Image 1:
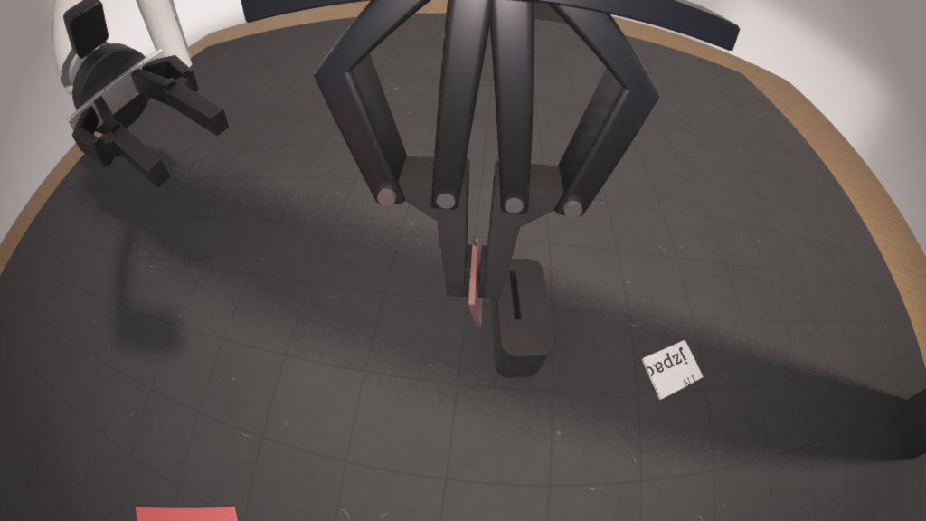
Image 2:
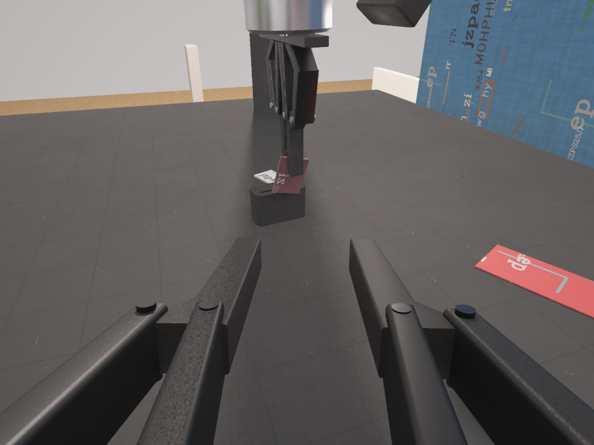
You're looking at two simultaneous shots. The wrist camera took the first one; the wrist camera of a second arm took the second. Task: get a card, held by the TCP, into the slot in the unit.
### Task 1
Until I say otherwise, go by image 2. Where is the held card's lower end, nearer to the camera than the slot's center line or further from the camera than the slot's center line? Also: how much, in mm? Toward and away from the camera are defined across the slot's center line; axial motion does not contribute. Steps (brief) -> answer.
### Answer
Image 2: bottom at [285, 192], slot at [274, 189]
Image 1: bottom at [480, 298], slot at [515, 293]
Let g be the gap along the axis, d the offset away from image 2's camera, and s the offset to the right in image 2
s ≈ 9.7 mm
In image 2 it looks -2.9 mm out along the axis: 0.91 g + 0.42 d - 0.01 s = -2.9
In image 1 it looks -13.8 mm across the axis (right is positive): 1.0 d - 0.09 s = -13.8
Solving: g = 2.9 mm, d = -12.9 mm
Answer: Nearer, 12.9 mm
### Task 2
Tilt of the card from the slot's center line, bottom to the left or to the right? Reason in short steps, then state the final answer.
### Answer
Bottom at [285, 192]
10 mm back along its center line: [288, 182]
If it were straight, that would be at [285, 181]
The difference has a component of 3.0 px to the right
At about 1.21 px/mm, that's 3.0 / 1.21 = 2.5 mm
Its top leans asin(2.5 / 10) = 14° that way, so its bottom points to the left
Answer: Left
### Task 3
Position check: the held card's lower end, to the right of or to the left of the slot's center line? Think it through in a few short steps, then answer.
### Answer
Bottom at [285, 192], slot at [274, 189]
Gap along the axis ≈ 2.9 mm
Pushed straight in, it lands at [285, 195]
Its miss has a component of 11.4 px to the right
Scale that way ≈ 1.17 px/mm
Offset = 11.4 / 1.17 = 9.7 mm
Answer: Right
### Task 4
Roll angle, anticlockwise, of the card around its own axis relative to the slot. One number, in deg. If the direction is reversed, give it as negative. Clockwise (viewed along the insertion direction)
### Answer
-5
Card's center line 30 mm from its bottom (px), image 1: [473, 272]
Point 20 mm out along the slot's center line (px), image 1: [522, 267]
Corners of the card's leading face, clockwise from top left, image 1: [478, 272], [483, 272], [481, 326], [476, 326]
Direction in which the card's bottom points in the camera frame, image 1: [0.11, 0.40, 0.91]
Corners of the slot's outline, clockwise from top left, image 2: [260, 191], [286, 186], [287, 187], [261, 192]
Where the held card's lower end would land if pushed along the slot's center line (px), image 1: [479, 302]
